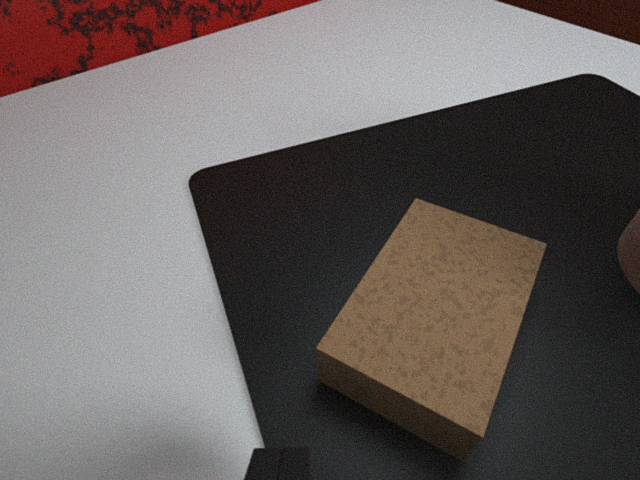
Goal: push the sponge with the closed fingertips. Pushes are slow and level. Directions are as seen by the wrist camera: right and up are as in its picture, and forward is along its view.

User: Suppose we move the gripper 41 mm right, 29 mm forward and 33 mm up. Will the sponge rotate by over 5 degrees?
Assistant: No.

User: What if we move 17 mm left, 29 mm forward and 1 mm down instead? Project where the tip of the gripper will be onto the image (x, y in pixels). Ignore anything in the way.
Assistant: [246, 439]
